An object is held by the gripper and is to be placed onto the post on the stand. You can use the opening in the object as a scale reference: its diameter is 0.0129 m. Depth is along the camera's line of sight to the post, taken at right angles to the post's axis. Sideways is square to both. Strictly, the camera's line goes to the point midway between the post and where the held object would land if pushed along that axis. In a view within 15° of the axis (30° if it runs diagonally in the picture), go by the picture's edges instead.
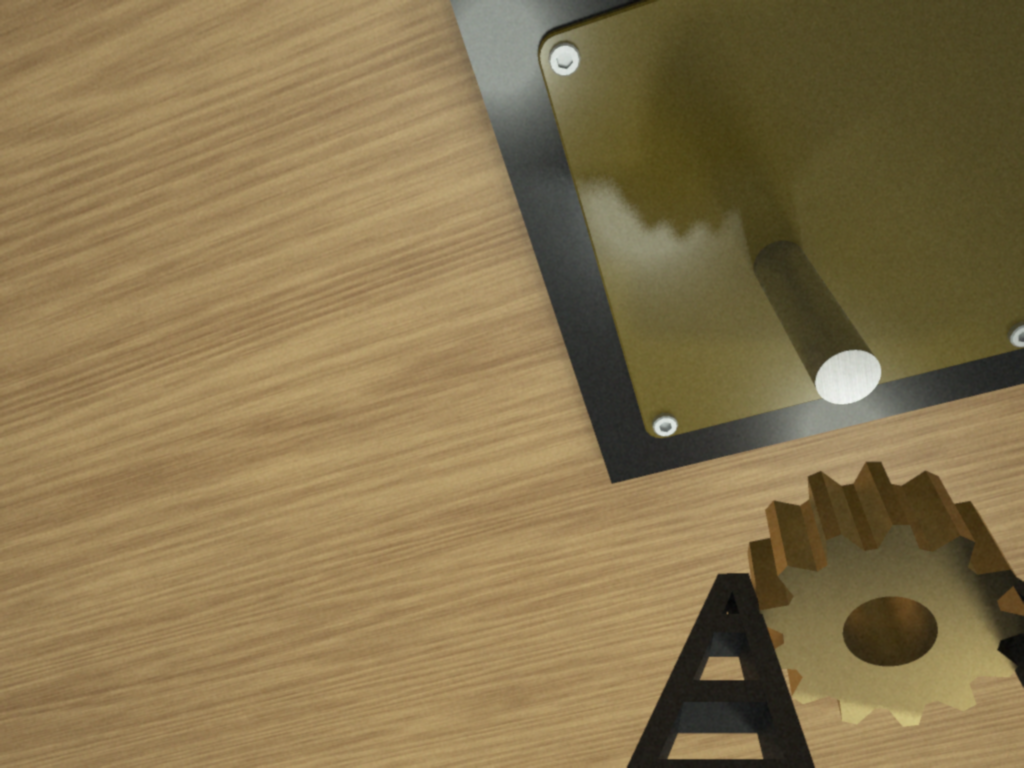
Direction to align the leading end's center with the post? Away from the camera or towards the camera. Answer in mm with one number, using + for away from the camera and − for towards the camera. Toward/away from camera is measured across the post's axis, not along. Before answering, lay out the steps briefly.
Leading end at (864, 560), post at (848, 377)
Gap along the axis ≈ 38.8 mm
Pushed straight on, it lands at (797, 420)
Its miss has a component of 17.4 px away from the camera
Scale that way ≈ 4.0 px/mm
Offset = 17.4 / 4.0 = 4.4 mm
Answer: -4.4

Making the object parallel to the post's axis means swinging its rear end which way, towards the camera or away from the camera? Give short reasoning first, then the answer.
If it were straight, the object would be seen about 49° from end-on
It's seen about 38° from end-on
Its rear end leans 49 - 38 = 11° towards the camera, so its leading end points away from the camera
Answer: away

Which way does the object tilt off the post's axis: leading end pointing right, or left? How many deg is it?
3° right

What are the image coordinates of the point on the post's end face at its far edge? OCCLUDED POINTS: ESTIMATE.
(859, 399)

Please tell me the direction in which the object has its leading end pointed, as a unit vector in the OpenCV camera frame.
[0.16, -0.42, 0.89]

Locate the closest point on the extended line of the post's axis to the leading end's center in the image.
(930, 512)
